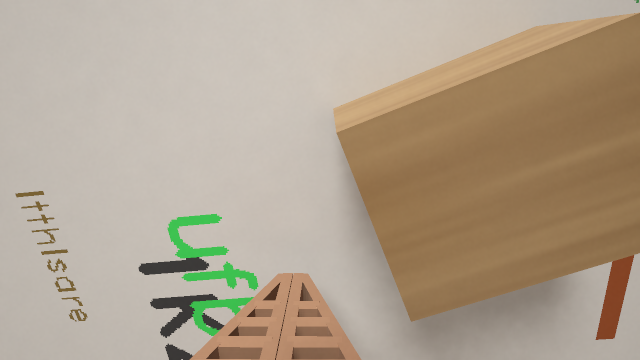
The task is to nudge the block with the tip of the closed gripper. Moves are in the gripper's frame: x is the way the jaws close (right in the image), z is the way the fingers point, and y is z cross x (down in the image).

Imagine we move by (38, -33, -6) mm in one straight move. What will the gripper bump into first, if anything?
The block
